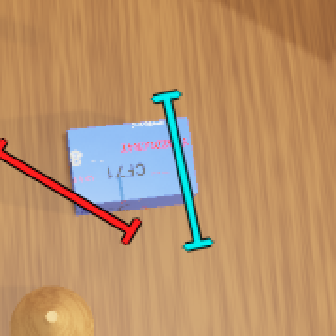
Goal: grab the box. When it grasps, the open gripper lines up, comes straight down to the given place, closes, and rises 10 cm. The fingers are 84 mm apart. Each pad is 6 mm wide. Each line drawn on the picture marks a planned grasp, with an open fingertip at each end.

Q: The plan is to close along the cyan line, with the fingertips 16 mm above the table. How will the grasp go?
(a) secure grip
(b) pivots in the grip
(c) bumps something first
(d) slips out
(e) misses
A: a
